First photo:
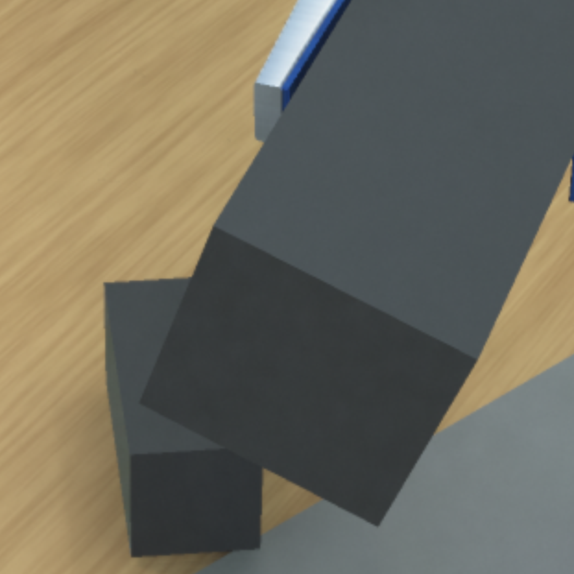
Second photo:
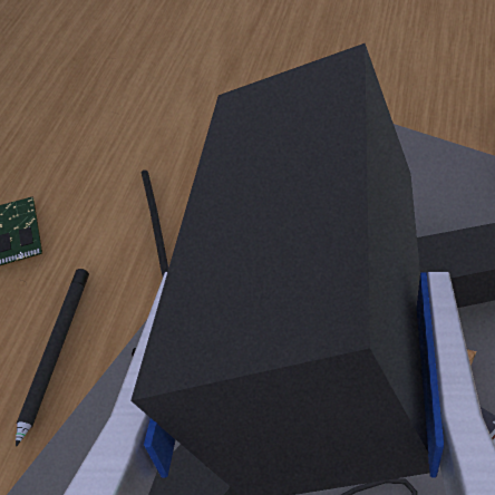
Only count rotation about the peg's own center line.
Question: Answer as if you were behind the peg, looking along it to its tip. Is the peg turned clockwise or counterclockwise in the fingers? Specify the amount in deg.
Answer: 20° counterclockwise
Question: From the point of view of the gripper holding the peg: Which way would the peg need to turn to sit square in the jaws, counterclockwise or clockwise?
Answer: Clockwise
